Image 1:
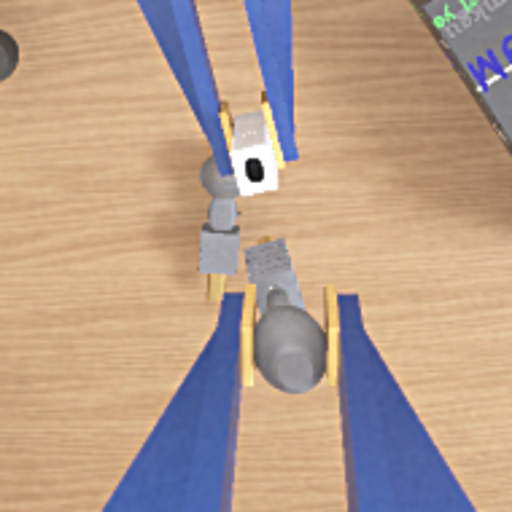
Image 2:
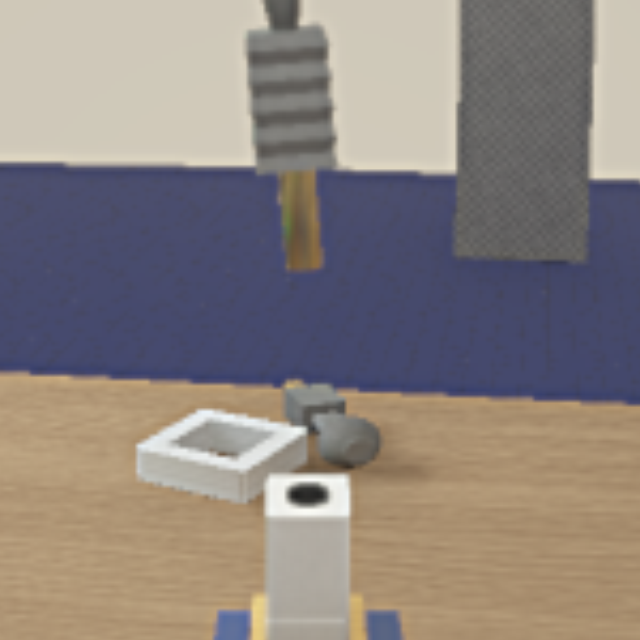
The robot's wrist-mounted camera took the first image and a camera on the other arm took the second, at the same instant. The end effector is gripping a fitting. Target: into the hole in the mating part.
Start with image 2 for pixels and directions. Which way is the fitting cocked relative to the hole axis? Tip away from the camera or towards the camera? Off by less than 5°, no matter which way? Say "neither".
neither
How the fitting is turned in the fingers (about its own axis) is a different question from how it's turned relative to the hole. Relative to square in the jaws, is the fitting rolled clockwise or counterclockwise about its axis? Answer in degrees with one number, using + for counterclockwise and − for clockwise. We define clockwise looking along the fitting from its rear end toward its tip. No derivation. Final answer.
16
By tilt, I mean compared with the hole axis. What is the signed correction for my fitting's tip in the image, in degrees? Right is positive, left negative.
-4°
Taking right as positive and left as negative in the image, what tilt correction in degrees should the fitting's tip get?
-4°
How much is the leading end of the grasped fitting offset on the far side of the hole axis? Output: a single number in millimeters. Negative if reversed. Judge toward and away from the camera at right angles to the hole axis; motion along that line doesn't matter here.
12
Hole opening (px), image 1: (254, 170)
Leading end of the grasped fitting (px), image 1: (267, 247)
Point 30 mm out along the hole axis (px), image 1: (253, 210)
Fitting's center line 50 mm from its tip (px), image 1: (289, 348)
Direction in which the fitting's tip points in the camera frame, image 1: [-0.14, -0.30, 0.94]
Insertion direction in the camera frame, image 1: [-0.06, -0.29, 0.96]
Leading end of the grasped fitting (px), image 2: (304, 264)
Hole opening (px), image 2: (308, 494)
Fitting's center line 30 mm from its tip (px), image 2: (283, 26)
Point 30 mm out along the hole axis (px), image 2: (307, 258)
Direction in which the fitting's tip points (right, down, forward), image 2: [0.08, 0.96, 0.27]
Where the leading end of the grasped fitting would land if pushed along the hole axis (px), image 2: (304, 458)
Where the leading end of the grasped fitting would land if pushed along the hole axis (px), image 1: (266, 209)
